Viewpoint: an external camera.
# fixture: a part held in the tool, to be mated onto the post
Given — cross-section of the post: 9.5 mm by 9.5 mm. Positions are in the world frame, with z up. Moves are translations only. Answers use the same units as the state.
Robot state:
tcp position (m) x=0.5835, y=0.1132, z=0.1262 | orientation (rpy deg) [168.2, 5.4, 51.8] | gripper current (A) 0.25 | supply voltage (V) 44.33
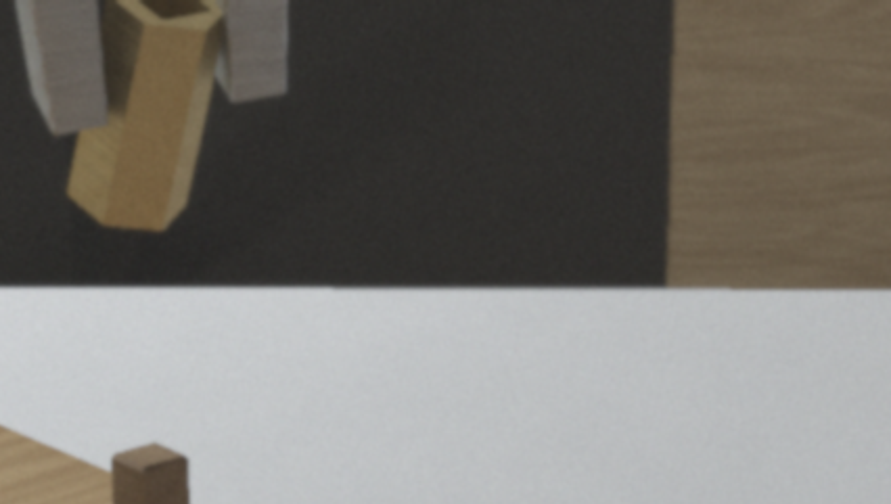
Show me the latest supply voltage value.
44.33 V
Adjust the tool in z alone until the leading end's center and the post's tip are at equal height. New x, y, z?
x=0.5835, y=0.1132, z=0.0828
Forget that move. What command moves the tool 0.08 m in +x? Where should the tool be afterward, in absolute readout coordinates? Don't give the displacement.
x=0.6635, y=0.1132, z=0.1262
